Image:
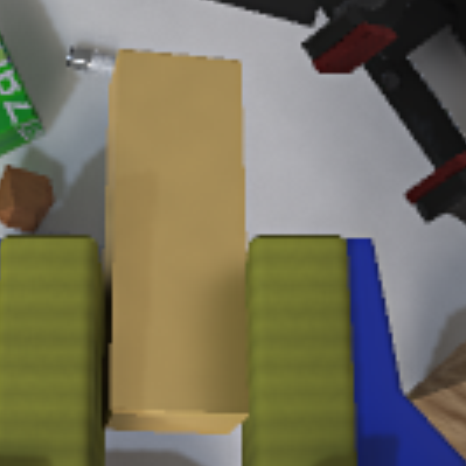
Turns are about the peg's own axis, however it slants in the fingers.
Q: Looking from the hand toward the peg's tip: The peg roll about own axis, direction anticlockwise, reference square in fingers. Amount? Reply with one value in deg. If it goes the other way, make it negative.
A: -10
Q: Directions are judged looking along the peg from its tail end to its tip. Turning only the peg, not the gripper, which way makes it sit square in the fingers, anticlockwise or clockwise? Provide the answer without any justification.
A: Anticlockwise
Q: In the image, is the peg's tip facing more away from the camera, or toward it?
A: Away
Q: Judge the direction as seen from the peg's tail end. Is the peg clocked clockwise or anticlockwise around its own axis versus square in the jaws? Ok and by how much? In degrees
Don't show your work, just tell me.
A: Clockwise, 10°
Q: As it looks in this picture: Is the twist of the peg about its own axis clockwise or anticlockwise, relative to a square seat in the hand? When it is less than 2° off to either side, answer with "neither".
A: Clockwise
